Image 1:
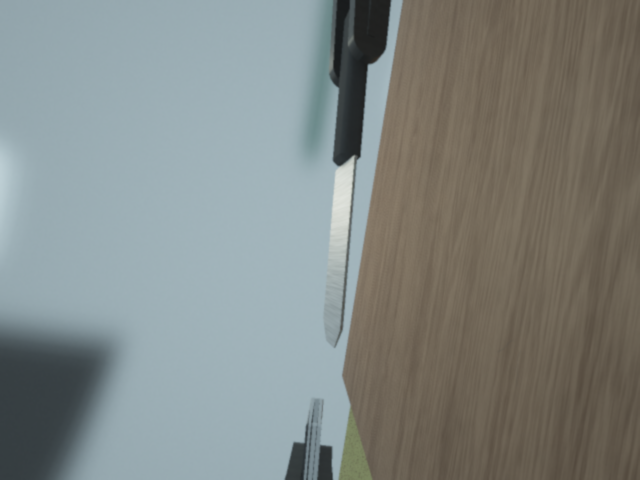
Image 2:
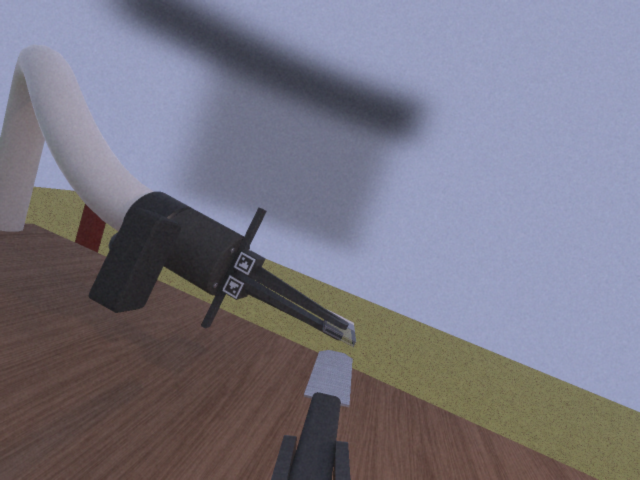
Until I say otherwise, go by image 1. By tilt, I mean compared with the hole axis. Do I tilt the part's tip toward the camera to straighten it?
Yes.
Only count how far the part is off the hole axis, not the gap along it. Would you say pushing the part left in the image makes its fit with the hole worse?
No
